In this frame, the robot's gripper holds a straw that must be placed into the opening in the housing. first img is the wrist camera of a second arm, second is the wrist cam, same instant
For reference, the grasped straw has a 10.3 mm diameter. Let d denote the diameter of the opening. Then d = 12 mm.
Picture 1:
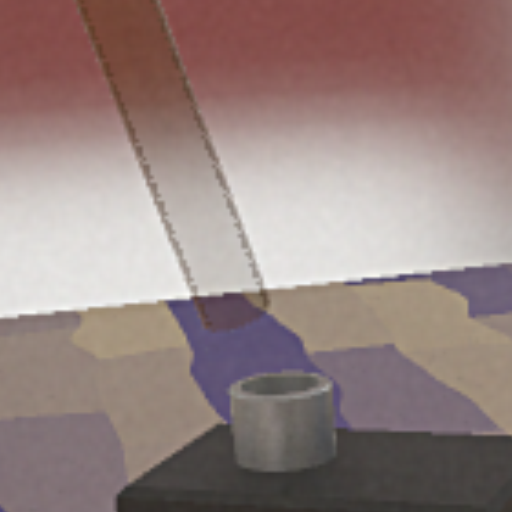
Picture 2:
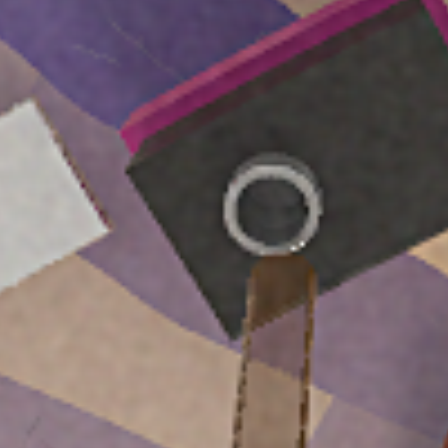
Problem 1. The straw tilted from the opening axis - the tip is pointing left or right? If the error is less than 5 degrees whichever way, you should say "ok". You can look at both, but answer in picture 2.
ok
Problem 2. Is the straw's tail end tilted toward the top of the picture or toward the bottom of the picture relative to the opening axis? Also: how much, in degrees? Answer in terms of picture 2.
down, 18 degrees
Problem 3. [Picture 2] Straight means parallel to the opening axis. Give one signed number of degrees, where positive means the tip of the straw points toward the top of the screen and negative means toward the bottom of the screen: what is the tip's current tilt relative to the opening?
18
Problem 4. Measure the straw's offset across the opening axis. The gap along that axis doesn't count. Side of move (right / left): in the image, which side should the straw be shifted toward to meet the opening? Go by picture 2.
Left
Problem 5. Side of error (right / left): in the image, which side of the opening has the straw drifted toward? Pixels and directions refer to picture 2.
Right
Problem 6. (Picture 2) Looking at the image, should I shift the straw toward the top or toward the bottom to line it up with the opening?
Shift it toward the top of the image.
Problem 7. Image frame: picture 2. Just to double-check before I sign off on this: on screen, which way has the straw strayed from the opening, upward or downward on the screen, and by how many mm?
Downward, 8.2 mm
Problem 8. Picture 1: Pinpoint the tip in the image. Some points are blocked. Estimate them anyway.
(237, 313)
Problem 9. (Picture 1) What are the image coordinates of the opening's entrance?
(280, 384)
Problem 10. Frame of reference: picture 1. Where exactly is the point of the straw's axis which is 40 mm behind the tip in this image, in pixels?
(134, 46)
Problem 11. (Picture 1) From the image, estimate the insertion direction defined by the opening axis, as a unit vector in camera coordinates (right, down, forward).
[0.06, 0.92, 0.38]
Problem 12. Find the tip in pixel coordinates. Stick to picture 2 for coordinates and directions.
(283, 278)
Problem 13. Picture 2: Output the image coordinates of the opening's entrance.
(271, 211)
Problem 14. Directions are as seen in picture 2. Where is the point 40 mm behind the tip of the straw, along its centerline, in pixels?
(270, 429)
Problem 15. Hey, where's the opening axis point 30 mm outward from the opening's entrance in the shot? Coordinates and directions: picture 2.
(264, 252)
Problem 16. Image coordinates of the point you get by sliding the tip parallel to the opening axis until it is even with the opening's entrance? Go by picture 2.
(285, 260)
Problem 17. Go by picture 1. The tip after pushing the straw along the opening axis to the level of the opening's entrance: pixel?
(244, 398)
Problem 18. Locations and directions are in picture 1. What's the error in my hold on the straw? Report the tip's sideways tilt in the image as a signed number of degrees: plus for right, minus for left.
15°
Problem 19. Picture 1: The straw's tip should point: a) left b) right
a
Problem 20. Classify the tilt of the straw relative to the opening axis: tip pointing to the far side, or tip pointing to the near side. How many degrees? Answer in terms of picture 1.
far side, 10 degrees
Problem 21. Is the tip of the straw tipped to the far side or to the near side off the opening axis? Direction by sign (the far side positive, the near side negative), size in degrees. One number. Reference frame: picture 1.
10
